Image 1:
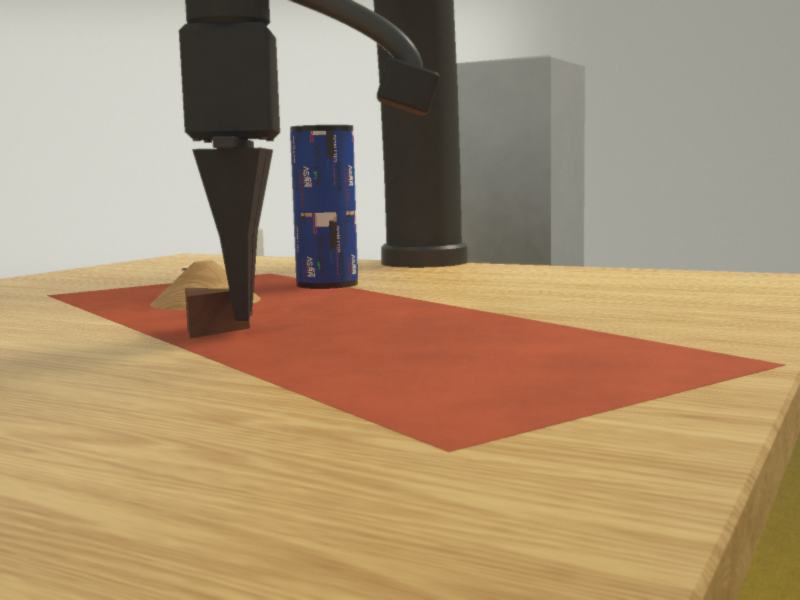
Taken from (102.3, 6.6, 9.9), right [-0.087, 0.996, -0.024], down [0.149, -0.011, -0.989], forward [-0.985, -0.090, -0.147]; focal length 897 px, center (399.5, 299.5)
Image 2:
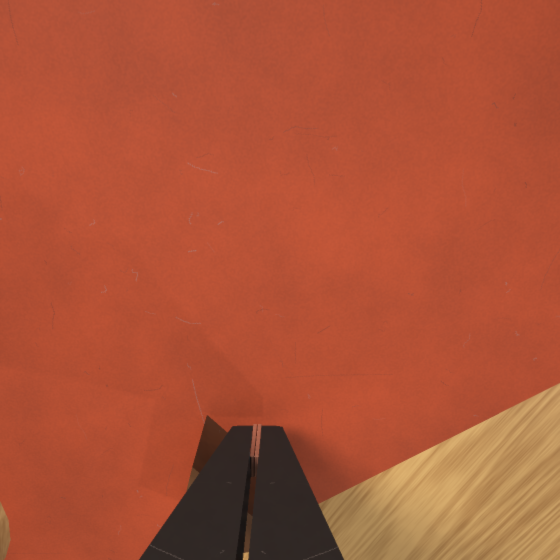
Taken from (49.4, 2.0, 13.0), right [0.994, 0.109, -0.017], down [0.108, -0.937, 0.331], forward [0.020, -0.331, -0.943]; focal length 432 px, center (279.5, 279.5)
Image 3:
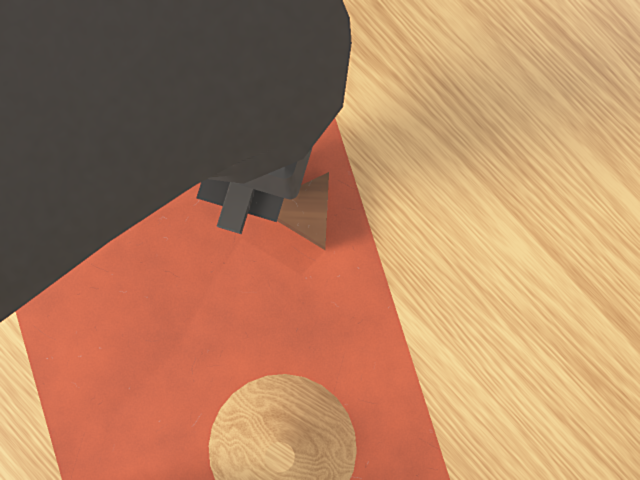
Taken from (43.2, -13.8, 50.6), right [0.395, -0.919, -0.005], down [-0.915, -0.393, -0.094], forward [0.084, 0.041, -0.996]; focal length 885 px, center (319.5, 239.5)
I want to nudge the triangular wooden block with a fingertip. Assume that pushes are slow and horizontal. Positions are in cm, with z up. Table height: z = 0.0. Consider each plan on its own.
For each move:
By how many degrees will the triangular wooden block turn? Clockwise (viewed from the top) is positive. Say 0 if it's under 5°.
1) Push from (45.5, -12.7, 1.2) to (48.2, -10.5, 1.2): -28
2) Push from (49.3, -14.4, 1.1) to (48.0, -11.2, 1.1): 14
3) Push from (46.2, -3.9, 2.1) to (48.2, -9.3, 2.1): 0
